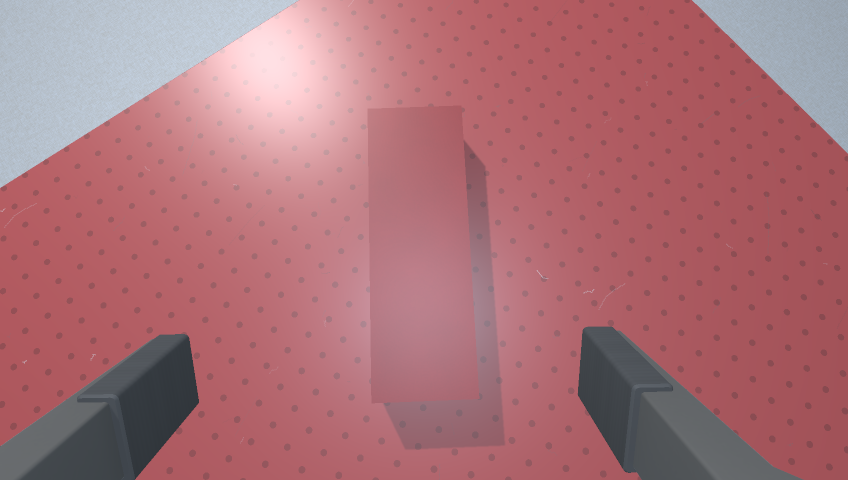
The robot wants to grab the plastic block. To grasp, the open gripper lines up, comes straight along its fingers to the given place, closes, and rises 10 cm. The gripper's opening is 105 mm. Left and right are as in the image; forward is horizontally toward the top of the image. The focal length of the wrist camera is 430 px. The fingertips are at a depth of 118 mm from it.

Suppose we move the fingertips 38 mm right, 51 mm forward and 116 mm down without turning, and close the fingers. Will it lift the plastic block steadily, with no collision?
No.

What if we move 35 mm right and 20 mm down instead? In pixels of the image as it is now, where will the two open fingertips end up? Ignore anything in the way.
(339, 363) and (668, 357)

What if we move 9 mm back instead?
(191, 405) and (581, 398)

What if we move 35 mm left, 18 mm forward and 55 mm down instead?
(183, 311) and (441, 306)
